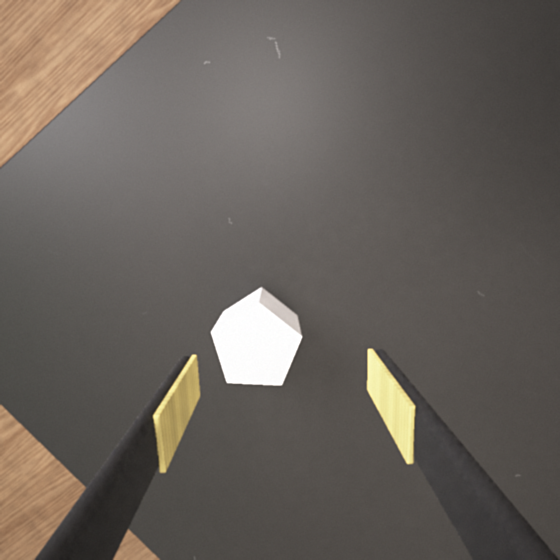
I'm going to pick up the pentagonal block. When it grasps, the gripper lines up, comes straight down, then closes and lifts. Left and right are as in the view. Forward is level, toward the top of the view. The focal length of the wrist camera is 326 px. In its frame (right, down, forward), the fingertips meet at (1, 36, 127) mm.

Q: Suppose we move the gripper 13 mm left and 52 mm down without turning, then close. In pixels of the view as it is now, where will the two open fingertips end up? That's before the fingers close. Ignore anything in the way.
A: (198, 332) and (318, 328)

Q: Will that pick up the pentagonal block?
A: Yes.
